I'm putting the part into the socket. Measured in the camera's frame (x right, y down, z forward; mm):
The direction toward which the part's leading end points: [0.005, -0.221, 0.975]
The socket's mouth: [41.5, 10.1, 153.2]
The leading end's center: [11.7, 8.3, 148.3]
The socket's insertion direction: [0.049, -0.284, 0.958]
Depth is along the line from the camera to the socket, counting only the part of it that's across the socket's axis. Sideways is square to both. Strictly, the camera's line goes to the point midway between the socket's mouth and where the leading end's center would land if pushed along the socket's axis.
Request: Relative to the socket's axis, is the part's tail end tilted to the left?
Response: no
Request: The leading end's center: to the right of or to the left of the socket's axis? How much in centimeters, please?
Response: left, 2.65 cm
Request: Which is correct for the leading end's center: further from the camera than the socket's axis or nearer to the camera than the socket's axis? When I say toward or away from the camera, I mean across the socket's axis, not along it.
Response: nearer
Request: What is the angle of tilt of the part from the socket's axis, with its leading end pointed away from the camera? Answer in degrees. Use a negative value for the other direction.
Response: 3
